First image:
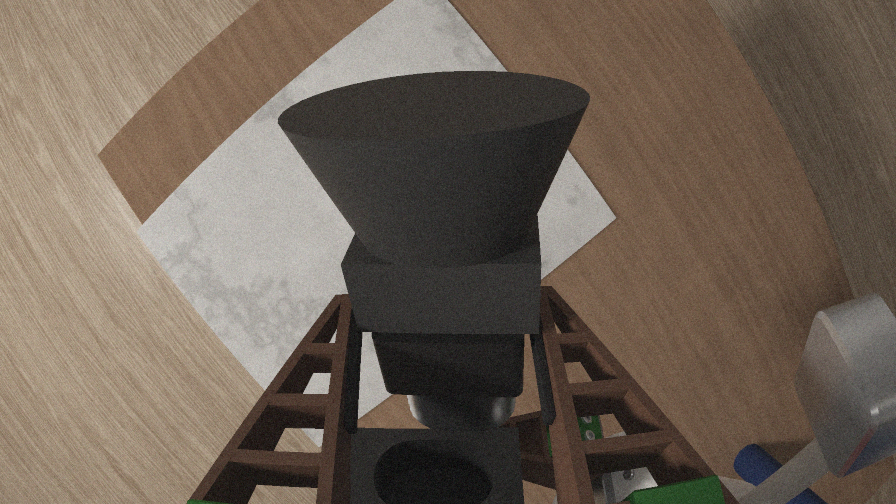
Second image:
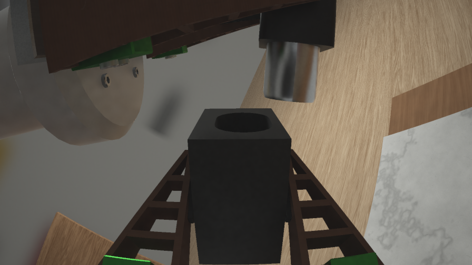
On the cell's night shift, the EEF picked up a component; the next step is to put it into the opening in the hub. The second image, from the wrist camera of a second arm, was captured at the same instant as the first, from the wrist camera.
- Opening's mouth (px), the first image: (433, 475)
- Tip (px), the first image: (462, 404)
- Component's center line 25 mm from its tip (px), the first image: (455, 343)
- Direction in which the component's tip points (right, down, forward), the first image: [0.09, 0.81, 0.57]
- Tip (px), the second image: (287, 97)
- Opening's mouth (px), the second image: (243, 121)
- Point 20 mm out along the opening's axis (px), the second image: (243, 73)
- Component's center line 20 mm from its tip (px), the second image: (292, 46)
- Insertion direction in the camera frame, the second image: [0.01, 0.96, 0.28]
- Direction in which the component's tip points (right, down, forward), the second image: [-0.07, 0.97, 0.23]
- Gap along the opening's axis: 11 mm
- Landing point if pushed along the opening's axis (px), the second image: (286, 126)
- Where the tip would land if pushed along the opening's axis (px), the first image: (462, 424)

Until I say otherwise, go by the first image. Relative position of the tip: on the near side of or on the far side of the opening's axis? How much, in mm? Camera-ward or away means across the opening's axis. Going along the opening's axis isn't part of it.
17 mm to the far side

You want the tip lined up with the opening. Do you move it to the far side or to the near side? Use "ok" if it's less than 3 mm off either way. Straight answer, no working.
Near side

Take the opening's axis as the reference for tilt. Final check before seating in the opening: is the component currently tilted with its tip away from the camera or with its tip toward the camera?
It is tilted with its tip 5° toward the camera.

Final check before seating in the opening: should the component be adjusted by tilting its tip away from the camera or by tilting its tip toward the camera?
It should be adjusted by tilting its tip 5° away from the camera.

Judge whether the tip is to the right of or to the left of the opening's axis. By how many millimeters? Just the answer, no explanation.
10 mm right

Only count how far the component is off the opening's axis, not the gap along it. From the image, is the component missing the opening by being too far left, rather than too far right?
No

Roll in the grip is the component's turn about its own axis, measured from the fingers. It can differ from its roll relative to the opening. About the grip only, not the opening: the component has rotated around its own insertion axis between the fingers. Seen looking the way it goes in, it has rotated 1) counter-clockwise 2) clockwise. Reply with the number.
2

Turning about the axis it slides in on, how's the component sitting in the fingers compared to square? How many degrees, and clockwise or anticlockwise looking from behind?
9 degrees clockwise

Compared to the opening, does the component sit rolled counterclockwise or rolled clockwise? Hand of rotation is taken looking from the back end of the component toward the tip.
Clockwise

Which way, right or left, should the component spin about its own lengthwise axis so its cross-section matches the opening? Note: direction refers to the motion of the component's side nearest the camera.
Right

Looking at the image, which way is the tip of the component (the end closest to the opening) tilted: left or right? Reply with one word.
right
